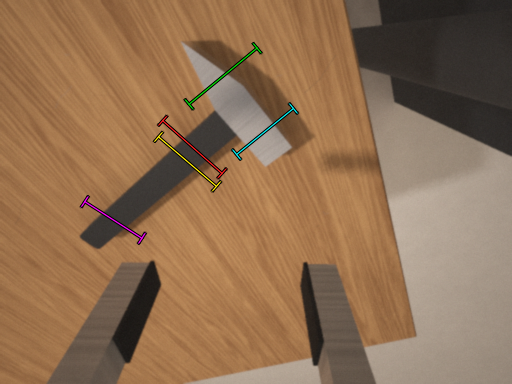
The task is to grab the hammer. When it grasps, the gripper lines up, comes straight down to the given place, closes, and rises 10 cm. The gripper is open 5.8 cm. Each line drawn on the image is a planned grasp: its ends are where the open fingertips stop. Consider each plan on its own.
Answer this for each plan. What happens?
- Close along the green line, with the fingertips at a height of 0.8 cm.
It's held firmly, and lifts cleanly.
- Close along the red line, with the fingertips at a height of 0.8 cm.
It's held firmly, and lifts cleanly.
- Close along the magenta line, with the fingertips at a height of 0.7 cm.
It swings in the fingers, since they grip too far from its center of mass.
